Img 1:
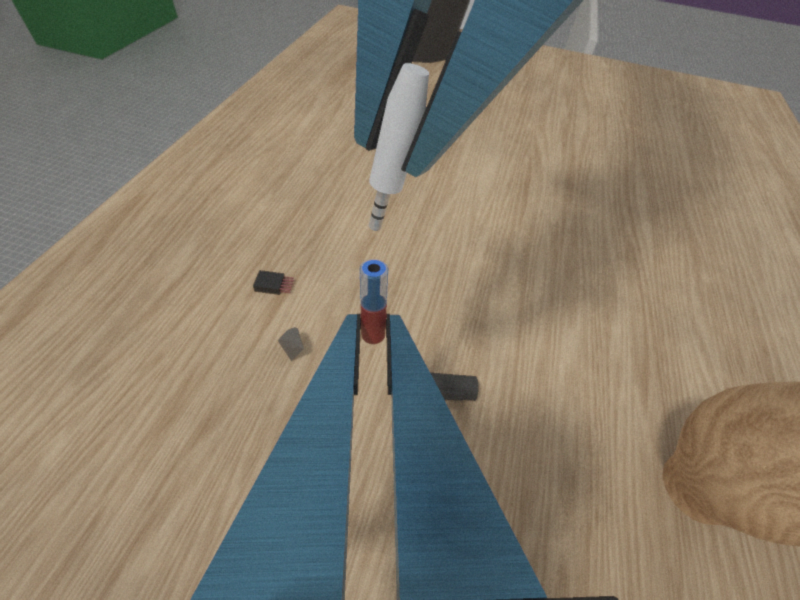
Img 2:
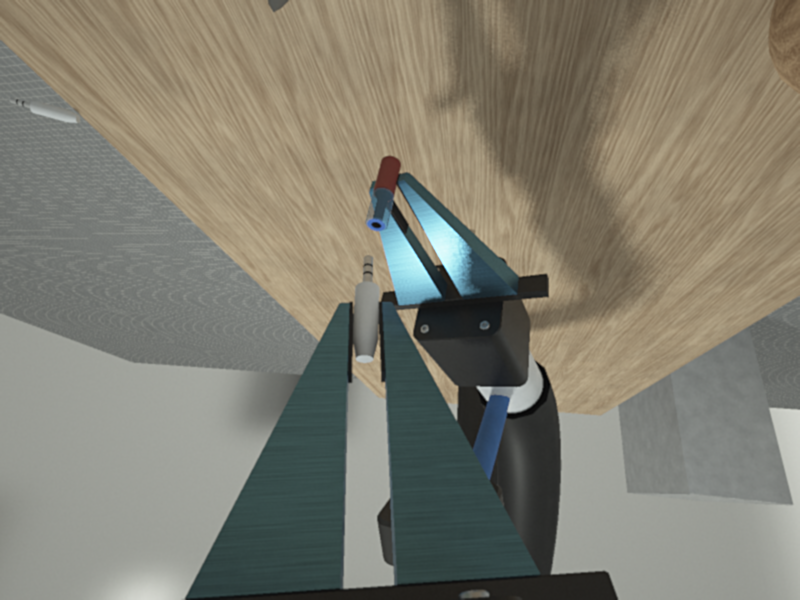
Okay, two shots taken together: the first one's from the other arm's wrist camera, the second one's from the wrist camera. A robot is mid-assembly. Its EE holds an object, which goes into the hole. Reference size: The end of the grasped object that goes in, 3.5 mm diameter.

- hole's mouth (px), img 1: (374, 268)
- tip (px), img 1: (374, 228)
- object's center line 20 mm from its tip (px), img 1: (391, 162)
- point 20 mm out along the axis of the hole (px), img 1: (374, 212)
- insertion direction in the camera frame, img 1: [-0.05, 0.67, 0.74]
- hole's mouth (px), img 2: (376, 225)
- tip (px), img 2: (368, 257)
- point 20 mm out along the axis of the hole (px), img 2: (365, 268)
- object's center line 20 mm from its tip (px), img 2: (366, 303)
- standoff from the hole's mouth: 14.9 mm
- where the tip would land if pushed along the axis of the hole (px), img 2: (376, 225)
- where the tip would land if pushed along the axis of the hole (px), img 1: (373, 268)
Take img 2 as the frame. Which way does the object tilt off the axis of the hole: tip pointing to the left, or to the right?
left
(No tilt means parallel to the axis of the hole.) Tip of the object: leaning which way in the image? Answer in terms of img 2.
Left
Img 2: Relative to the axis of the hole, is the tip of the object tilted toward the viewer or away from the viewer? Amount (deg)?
7° away
